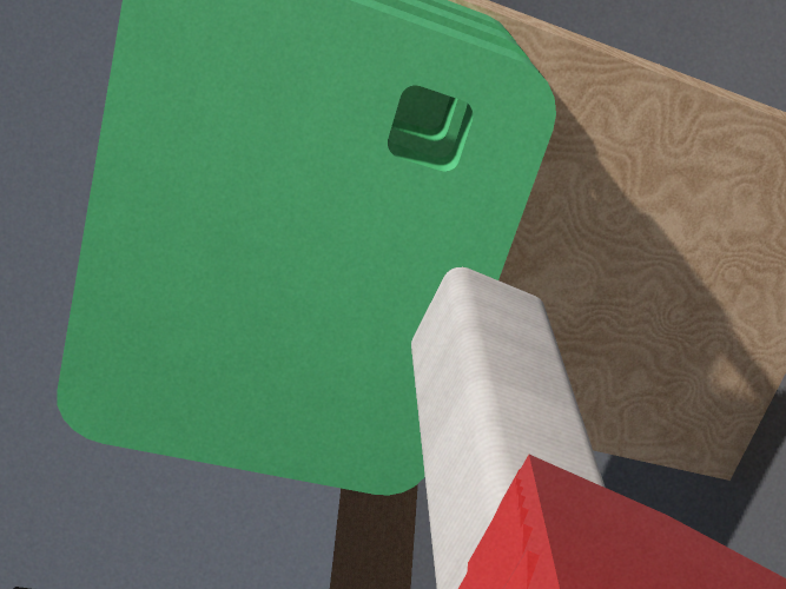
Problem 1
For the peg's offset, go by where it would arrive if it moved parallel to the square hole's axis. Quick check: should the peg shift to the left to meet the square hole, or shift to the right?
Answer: It should shift to the right.
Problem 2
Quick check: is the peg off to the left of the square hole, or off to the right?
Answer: It's off to the left.
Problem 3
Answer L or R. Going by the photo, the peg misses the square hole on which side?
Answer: L
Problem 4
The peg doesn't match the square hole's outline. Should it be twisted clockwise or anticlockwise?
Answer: anticlockwise
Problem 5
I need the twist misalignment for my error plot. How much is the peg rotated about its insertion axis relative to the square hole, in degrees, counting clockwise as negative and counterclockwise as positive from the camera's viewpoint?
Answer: -7°
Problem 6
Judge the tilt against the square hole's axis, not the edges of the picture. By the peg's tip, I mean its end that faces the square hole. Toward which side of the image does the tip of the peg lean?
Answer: Right
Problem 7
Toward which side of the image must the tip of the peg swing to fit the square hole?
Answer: Left
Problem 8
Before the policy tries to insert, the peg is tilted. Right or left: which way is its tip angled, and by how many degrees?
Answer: Right, 2 degrees
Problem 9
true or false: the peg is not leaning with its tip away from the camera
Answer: true
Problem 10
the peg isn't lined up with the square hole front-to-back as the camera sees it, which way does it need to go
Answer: back, away from the camera
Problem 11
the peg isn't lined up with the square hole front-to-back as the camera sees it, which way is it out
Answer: forward, toward the camera
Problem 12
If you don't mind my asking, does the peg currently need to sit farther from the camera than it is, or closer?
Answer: farther
